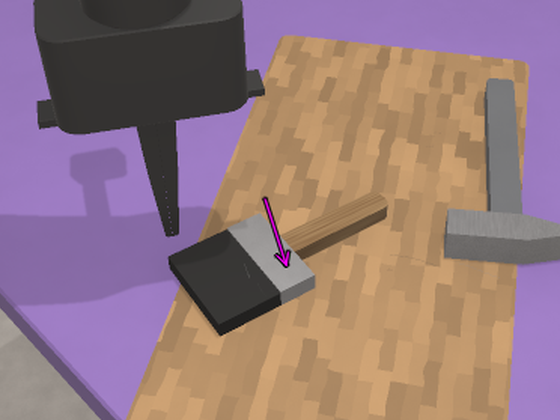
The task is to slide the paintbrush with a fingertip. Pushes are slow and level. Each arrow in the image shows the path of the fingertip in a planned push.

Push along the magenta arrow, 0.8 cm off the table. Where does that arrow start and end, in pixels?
From (265, 198) to (286, 264)

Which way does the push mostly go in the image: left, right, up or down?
down

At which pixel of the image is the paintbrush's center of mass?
(270, 257)

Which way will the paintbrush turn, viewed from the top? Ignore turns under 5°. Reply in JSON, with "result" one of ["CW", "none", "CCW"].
{"result": "CW"}
